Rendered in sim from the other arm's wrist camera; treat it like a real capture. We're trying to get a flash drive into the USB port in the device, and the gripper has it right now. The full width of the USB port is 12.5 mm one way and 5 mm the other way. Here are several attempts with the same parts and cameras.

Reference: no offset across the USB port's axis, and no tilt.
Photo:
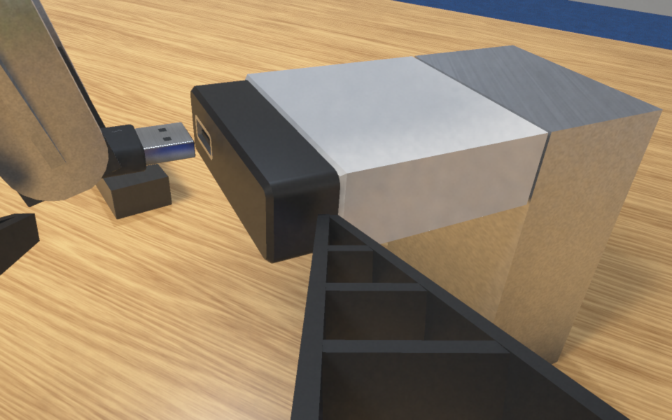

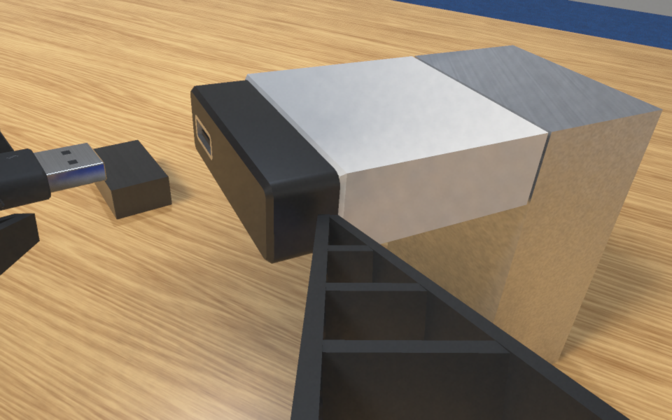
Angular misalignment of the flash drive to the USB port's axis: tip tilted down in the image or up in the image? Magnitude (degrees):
3° up

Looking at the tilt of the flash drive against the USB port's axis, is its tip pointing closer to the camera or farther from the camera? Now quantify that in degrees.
10° farther

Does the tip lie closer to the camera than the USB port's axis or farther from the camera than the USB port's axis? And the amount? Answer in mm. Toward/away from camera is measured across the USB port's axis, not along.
2.9 mm closer

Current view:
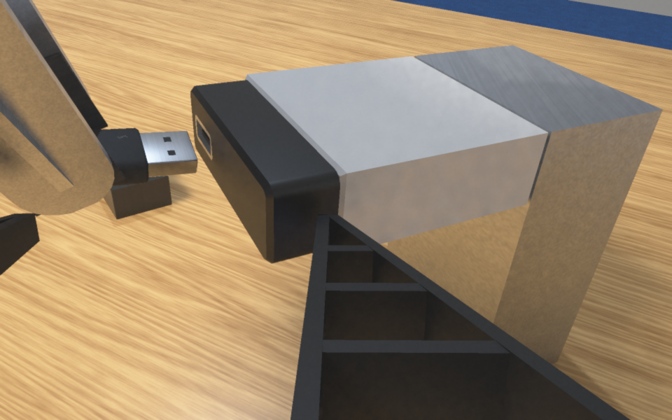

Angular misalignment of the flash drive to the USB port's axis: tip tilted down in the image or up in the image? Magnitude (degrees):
5° down

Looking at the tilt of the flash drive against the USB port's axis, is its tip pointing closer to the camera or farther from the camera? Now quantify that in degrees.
1° farther

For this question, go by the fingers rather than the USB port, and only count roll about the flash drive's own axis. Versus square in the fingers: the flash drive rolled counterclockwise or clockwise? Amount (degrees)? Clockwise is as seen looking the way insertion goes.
4° counterclockwise

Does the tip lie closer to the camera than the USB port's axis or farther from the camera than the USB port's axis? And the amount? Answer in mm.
1.8 mm farther

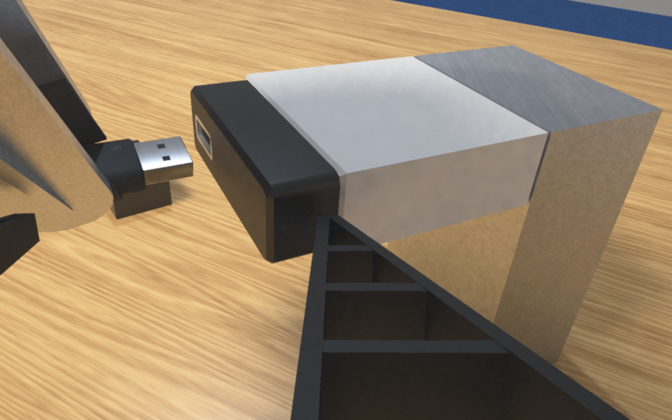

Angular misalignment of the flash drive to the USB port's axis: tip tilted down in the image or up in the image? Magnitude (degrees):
0°

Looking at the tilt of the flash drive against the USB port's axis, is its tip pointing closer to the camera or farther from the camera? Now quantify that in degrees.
0°

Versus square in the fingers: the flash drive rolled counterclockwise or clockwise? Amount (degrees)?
20° counterclockwise

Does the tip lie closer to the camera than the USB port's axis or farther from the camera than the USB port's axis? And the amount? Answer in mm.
2.1 mm farther

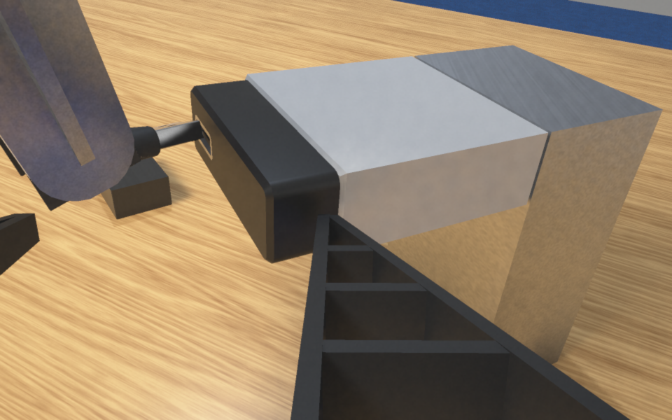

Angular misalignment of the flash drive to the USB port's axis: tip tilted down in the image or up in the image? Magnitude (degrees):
5° up

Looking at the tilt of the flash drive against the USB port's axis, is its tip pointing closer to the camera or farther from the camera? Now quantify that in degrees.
15° farther

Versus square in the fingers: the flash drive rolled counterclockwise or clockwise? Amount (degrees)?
23° counterclockwise

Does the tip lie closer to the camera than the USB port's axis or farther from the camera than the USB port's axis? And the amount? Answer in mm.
1.0 mm closer

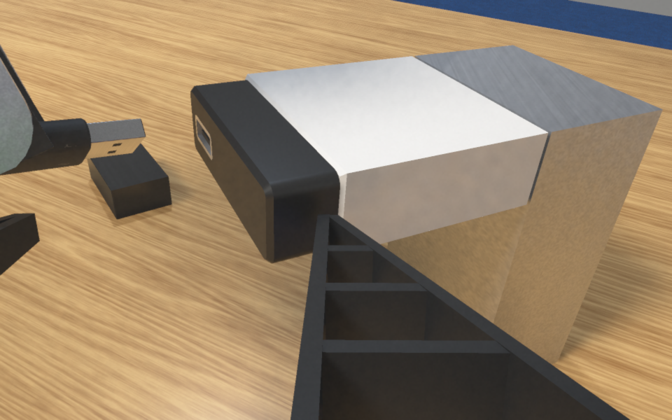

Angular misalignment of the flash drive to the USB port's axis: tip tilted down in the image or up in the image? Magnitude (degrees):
2° down

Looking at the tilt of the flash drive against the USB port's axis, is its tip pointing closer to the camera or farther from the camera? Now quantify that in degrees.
12° farther

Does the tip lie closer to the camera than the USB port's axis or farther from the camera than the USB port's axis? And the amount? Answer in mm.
4.8 mm closer

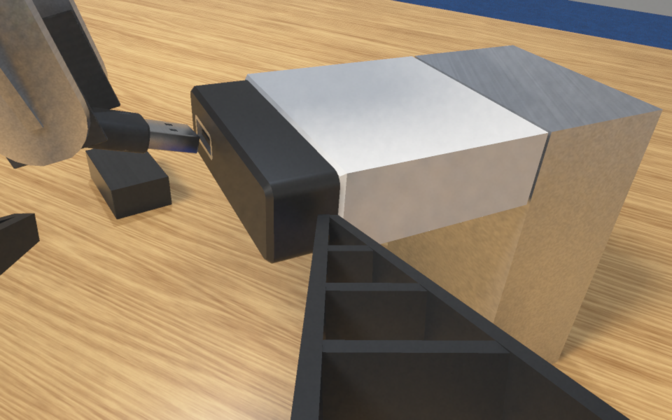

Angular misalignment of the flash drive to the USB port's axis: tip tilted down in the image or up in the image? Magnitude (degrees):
15° down

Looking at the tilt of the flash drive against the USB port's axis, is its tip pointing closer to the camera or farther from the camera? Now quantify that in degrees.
5° farther

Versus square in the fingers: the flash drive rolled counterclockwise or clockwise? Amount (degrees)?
14° counterclockwise

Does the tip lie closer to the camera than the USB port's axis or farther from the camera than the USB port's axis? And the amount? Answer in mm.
0.1 mm farther

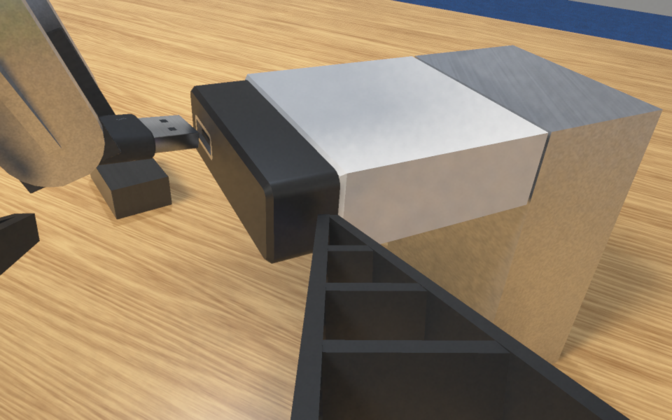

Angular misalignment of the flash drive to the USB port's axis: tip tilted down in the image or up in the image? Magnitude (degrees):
3° down

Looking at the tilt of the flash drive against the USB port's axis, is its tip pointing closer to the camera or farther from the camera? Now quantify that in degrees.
13° farther

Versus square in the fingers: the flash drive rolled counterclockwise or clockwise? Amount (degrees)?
2° counterclockwise

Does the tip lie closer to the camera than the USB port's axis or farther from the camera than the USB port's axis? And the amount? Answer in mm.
4.6 mm farther
